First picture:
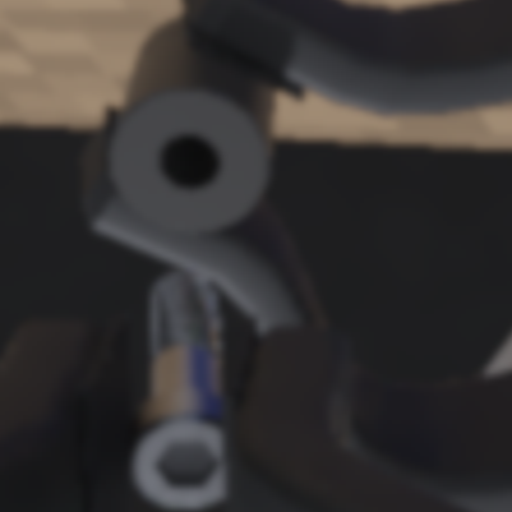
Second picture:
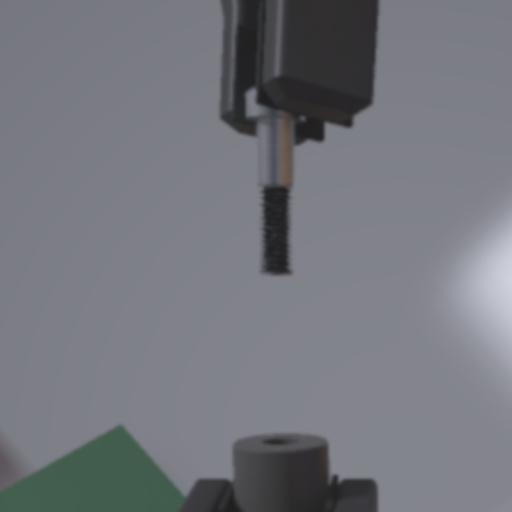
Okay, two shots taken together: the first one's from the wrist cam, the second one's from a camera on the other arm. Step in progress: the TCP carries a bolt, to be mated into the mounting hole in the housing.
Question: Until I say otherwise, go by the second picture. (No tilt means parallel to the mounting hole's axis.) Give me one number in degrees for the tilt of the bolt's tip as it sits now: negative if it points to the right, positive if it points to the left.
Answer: +2°
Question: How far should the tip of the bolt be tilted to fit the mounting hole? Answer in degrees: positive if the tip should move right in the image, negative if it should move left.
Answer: +2°
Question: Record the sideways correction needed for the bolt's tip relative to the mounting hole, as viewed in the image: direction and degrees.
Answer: Right, 2°
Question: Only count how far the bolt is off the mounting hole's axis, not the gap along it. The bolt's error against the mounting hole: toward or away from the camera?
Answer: Toward
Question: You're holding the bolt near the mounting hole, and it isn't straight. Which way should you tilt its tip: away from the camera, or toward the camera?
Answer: toward
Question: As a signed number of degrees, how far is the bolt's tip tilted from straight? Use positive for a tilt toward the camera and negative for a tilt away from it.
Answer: -5°
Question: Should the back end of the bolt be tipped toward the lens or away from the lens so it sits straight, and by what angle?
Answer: Away from the lens, 5°
